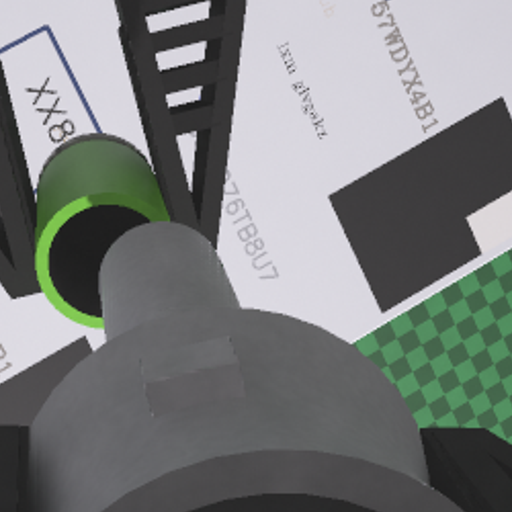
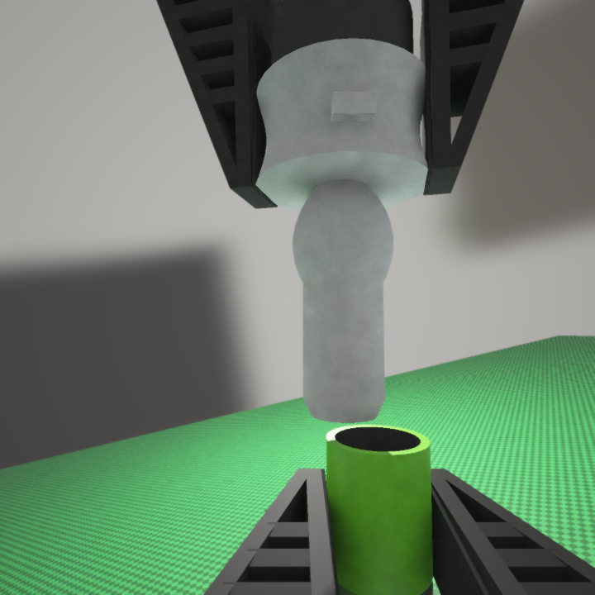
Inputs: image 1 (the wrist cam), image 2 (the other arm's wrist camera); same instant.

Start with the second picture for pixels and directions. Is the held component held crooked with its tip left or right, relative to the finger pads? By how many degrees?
0°
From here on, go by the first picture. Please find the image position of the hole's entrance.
(107, 261)
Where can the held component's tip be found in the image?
(158, 270)
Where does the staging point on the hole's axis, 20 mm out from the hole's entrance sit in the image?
(122, 355)
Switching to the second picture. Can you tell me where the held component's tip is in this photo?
(343, 414)
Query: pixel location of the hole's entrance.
(376, 437)
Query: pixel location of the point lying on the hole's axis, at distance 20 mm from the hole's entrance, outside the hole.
(375, 311)
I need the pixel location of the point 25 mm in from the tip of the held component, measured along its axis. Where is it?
(342, 260)
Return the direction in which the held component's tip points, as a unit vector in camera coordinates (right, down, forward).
[0.00, 1.00, -0.07]
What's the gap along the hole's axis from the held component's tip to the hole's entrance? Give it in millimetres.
3.4 mm
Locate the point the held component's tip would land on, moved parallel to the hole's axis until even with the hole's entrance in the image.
(343, 436)
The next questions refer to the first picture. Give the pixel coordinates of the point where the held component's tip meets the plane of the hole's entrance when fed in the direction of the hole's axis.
(154, 256)
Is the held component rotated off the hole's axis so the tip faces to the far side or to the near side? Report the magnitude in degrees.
0°
